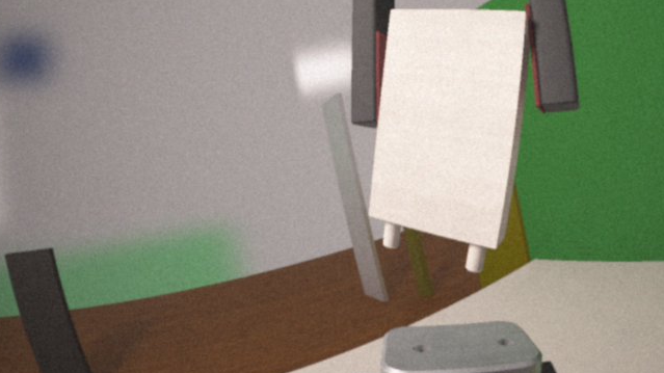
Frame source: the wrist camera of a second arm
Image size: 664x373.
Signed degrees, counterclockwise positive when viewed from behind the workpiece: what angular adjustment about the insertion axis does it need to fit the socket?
+28
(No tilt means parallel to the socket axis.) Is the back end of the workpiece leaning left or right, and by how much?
Right, 9°
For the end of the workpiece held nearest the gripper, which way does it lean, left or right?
right
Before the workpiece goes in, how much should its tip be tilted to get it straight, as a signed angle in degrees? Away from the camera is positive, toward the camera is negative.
-11°
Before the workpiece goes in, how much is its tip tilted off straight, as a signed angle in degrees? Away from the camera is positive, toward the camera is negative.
+11°
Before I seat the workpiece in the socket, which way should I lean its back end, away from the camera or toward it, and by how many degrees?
Away from the camera, by 11 degrees.
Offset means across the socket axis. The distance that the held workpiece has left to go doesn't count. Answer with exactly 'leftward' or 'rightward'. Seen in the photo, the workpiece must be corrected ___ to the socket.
rightward
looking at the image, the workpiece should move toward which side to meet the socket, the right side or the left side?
the right side
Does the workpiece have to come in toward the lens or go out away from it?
out
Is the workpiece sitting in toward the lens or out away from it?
in
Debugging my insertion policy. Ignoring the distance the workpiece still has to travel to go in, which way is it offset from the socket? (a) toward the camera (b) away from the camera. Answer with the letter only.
a
